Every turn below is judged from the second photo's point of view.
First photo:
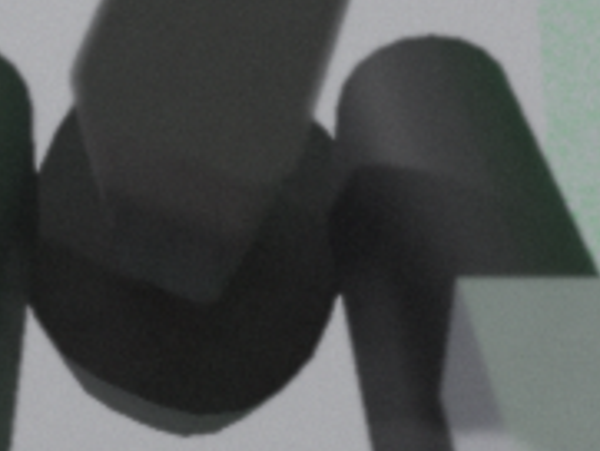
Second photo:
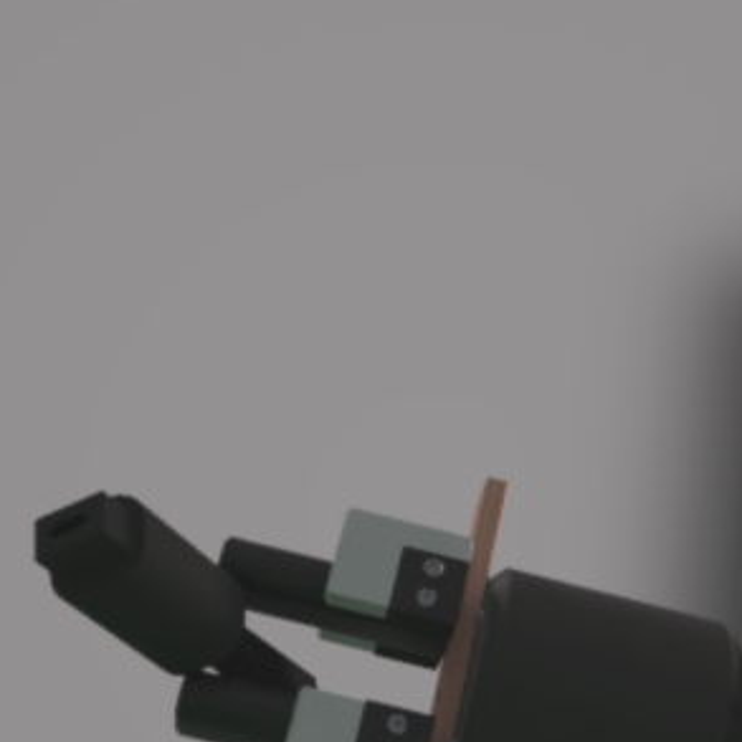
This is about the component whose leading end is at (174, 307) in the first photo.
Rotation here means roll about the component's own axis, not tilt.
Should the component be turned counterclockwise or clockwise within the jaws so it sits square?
Clockwise
